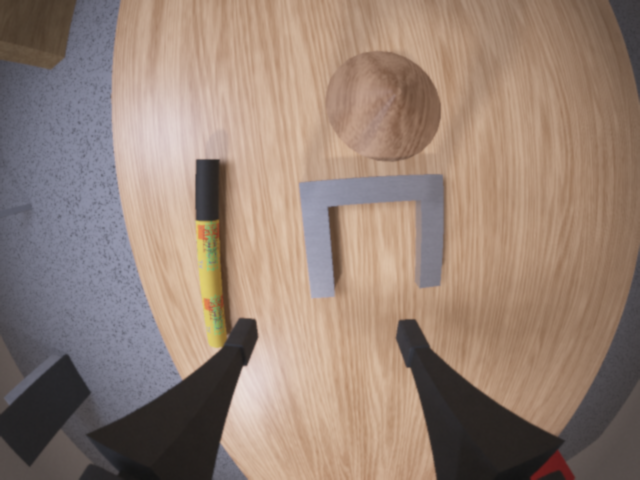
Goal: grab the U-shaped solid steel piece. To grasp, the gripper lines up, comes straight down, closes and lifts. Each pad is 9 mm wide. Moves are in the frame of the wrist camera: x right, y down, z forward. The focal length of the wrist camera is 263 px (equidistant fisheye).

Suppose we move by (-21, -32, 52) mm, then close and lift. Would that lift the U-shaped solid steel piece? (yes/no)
yes

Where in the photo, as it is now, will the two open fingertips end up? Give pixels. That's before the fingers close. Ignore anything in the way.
(244, 257) and (345, 259)

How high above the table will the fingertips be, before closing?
4 mm
